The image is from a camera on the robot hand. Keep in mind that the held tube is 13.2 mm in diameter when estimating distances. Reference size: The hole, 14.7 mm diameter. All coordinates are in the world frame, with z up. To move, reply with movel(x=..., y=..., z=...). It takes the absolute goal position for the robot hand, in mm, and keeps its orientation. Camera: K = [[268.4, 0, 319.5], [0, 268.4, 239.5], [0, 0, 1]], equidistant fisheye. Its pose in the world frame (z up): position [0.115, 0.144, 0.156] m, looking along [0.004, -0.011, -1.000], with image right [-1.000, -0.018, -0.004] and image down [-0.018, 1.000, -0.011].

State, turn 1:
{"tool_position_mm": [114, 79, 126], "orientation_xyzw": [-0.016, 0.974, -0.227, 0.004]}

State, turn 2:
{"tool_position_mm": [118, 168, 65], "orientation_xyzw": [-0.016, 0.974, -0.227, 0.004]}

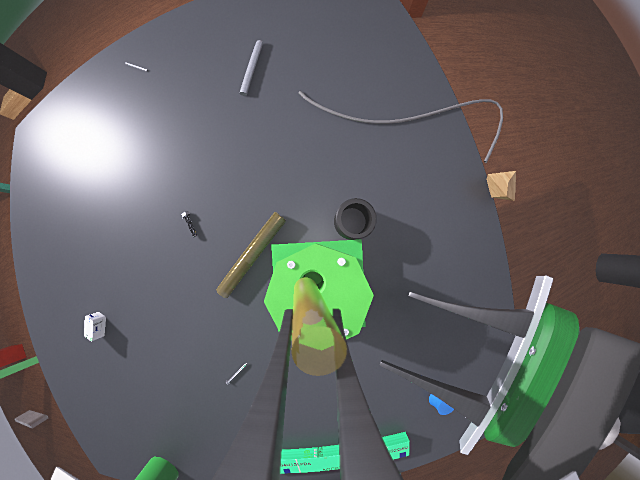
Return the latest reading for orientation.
[-0.016, 0.974, -0.227, 0.004]

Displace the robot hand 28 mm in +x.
movel(x=146, y=168, z=65)

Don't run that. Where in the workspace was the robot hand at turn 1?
[114, 79, 126]

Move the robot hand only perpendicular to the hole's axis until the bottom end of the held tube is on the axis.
movel(x=115, y=168, z=65)
